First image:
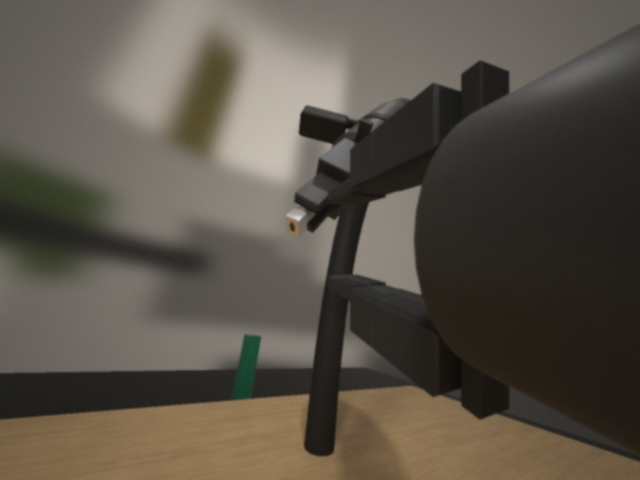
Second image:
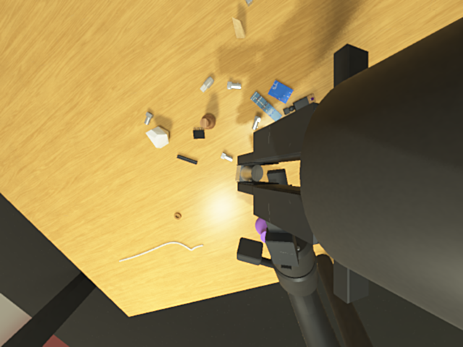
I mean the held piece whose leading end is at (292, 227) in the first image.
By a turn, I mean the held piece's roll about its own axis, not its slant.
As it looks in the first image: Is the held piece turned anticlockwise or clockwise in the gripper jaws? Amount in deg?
anticlockwise, 9°
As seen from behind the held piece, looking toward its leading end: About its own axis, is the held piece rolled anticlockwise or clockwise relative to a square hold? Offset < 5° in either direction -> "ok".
clockwise
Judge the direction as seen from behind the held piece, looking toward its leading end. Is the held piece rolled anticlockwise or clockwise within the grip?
clockwise
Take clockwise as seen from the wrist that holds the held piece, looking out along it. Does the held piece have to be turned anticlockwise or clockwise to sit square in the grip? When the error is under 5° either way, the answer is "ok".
anticlockwise
